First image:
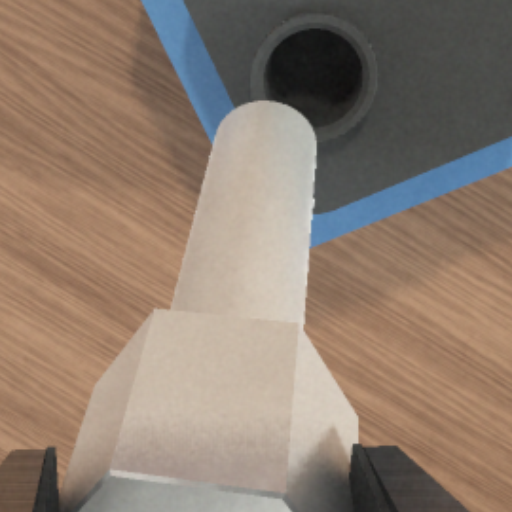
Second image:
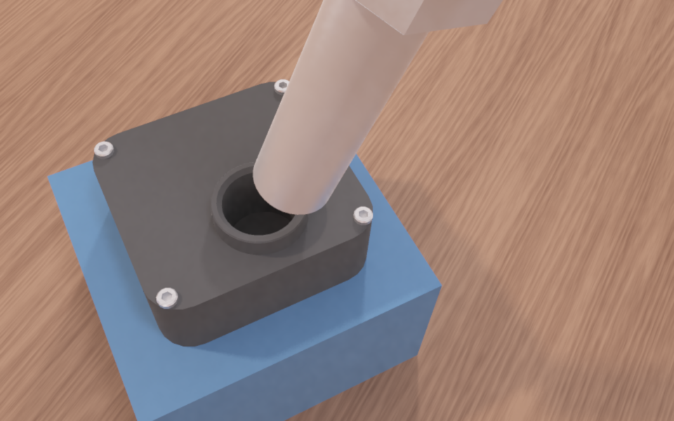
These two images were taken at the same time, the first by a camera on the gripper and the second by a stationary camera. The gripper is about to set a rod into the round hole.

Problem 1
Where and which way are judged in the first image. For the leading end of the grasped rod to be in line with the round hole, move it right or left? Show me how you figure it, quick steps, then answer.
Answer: Tip at [264, 147], round hole at [312, 80]
Gap along the axis ≈ 23.9 mm
Pushed straight in, it lands at [273, 124]
Its miss has a component of 35.9 px left
Scale that way ≈ 4.17 px/mm
Offset = 35.9 / 4.17 = 8.6 mm
Final answer: right
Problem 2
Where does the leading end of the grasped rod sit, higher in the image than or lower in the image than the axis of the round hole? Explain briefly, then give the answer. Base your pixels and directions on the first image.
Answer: Tip at [264, 147], round hole at [312, 80]
Gap along the axis ≈ 23.9 mm
Pushed straight in, it lands at [273, 124]
Its miss has a component of 45.5 px toward the bottom of the picture
Scale that way ≈ 4.16 px/mm
Offset = 45.5 / 4.16 = 10.9 mm
Final answer: lower
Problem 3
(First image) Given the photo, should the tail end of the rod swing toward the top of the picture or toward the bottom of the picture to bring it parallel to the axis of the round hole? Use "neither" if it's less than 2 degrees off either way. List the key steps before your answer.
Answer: Tip at [264, 147]
50 mm back along its center line: [240, 292]
If it were straight, that would be at [238, 216]
The difference has a component of 80.1 px toward the bottom of the picture
At about 5.5 px/mm, that's 80.1 / 5.5 = 14.6 mm
Its tail end leans asin(14.6 / 50) = 17° that way, so its tip points toward the top of the picture
Final answer: up
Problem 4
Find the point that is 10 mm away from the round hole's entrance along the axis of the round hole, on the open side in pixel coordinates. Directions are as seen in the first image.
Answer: [310, 87]
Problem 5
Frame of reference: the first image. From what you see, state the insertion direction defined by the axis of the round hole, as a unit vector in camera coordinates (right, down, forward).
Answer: [0.21, -0.38, 0.90]
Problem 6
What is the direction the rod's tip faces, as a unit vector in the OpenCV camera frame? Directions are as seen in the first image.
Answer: [0.19, -0.63, 0.75]
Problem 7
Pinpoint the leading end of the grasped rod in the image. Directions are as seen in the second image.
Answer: [292, 179]
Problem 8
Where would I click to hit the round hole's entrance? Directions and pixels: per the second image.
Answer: [259, 200]
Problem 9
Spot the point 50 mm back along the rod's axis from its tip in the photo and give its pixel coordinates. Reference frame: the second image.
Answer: [356, 54]
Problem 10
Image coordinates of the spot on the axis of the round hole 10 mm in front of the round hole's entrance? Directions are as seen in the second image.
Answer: [258, 181]
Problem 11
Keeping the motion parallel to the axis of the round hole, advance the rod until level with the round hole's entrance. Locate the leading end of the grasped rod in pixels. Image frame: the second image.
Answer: [293, 225]
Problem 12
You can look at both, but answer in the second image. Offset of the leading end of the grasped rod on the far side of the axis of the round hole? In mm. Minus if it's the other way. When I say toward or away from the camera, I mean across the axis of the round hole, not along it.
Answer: -9.7
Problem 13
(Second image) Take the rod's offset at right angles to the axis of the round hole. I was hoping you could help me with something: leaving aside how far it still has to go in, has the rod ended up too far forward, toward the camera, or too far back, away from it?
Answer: forward
